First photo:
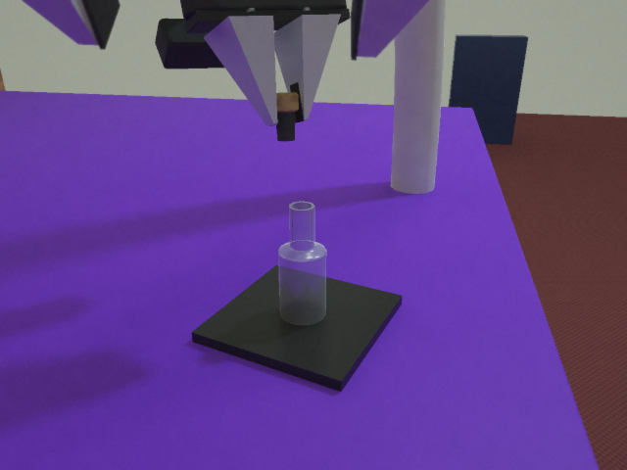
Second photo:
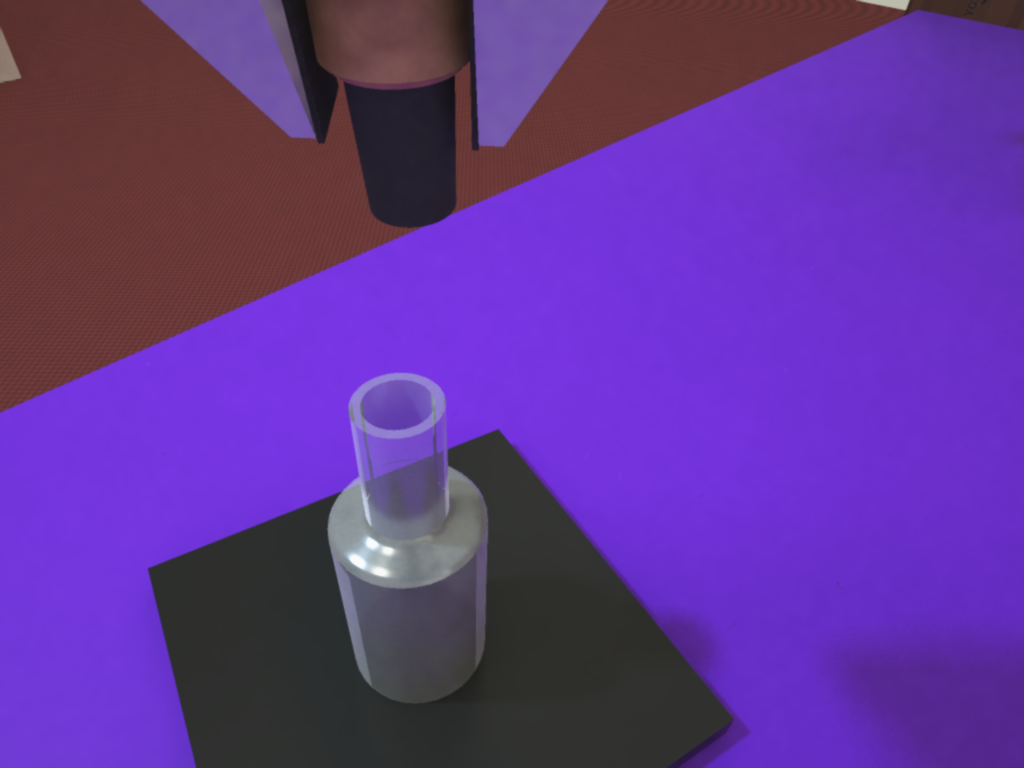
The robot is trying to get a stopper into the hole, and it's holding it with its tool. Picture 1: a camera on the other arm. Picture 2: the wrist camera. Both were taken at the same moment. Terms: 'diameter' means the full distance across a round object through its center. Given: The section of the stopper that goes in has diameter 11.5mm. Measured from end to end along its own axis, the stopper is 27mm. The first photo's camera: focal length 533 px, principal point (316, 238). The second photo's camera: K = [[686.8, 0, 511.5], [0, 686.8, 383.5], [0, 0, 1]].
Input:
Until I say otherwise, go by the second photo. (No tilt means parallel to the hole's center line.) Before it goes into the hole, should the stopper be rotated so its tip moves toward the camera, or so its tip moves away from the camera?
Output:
It should be rotated so its tip moves toward the camera.
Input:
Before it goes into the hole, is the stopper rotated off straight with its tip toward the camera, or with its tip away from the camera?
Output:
It's rotated with its tip away from the camera.
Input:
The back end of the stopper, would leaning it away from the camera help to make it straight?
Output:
Yes
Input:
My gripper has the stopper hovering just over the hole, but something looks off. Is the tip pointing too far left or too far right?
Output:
Too far right.
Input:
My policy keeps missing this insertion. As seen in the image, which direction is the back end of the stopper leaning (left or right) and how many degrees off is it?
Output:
Left, 2.5 degrees
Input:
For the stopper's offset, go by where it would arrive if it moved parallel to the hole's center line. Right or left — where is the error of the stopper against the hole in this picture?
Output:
Right
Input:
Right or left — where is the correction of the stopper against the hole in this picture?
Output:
Left
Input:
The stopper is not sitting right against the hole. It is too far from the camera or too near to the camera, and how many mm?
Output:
Too near to the camera, by 8.4 mm.
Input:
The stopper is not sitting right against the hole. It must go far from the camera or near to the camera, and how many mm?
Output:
Far from the camera, by 8.4 mm.
